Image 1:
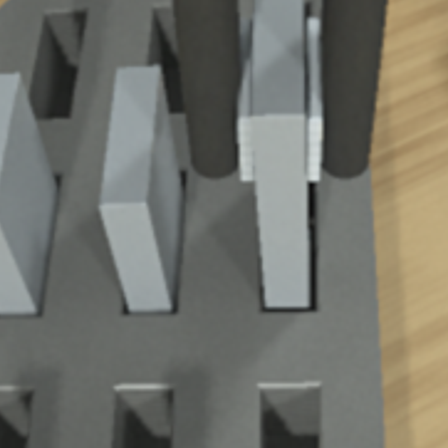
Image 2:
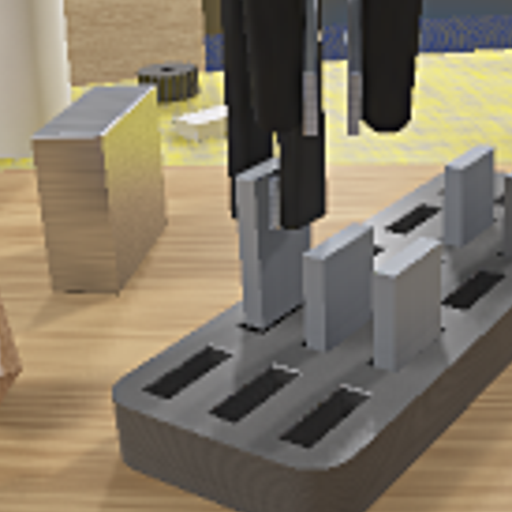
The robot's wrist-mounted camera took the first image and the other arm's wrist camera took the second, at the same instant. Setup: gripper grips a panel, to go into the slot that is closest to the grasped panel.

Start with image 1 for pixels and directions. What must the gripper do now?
It's lined up and straight, so guide it straight in.
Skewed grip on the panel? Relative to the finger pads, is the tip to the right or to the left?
Right
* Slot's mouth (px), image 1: (288, 235)
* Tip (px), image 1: (287, 237)
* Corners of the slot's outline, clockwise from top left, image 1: (262, 167), (314, 166), (317, 310), (260, 311)
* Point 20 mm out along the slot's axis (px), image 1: (284, 161)
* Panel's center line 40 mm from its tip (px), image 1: (279, 74)
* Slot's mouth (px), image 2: (278, 310)
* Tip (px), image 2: (280, 309)
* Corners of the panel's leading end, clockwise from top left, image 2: (244, 324), (296, 290), (314, 294), (263, 329)
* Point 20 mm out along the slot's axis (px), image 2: (275, 250)
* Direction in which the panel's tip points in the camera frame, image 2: [0.03, 0.91, 0.42]
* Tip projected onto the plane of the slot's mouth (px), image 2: (280, 310)
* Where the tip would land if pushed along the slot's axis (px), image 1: (287, 238)
